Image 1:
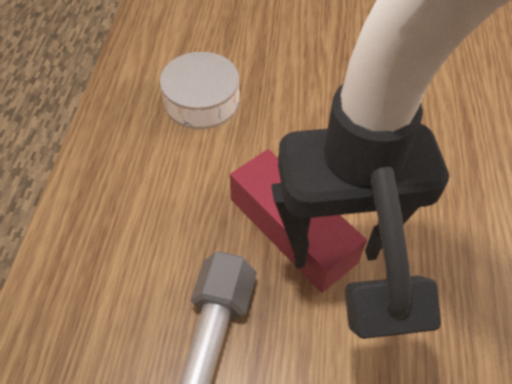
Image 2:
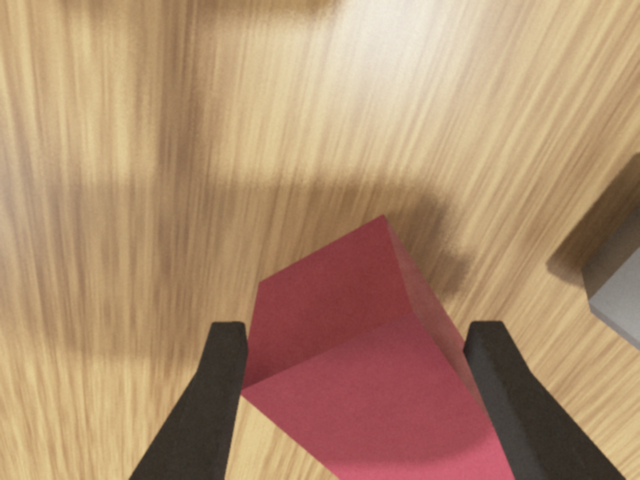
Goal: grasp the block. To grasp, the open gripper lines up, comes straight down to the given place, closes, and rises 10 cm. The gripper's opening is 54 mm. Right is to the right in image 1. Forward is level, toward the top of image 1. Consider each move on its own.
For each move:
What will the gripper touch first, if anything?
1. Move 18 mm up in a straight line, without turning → Nothing
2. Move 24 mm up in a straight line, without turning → Nothing
